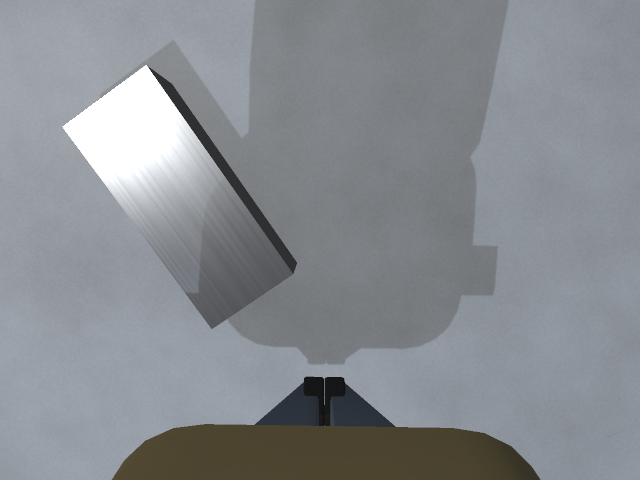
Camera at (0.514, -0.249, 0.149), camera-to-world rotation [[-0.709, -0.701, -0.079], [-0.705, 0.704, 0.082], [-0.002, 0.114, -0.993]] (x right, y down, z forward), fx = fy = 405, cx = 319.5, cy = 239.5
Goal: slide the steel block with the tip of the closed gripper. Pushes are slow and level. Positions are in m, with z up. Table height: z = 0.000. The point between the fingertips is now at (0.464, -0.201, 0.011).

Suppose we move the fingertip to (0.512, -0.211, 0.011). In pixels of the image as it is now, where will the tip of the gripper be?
(247, 274)

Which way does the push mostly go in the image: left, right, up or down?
up

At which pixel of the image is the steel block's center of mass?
(191, 201)

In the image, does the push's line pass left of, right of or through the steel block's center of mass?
Through it

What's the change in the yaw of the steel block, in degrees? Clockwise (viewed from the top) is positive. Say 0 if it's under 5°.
0
